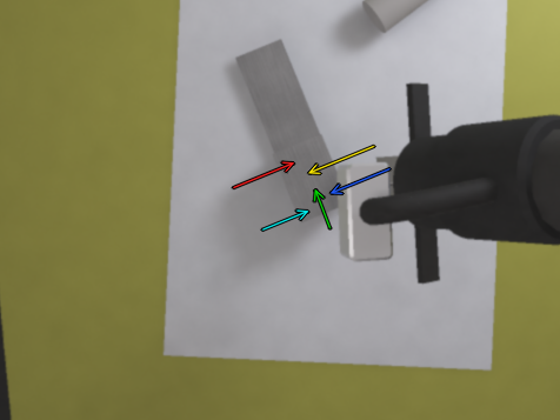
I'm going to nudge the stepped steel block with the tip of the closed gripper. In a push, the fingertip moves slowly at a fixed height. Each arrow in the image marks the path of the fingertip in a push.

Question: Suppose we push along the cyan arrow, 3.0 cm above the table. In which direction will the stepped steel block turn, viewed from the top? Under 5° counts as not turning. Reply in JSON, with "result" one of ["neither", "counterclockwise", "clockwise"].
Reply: {"result": "counterclockwise"}
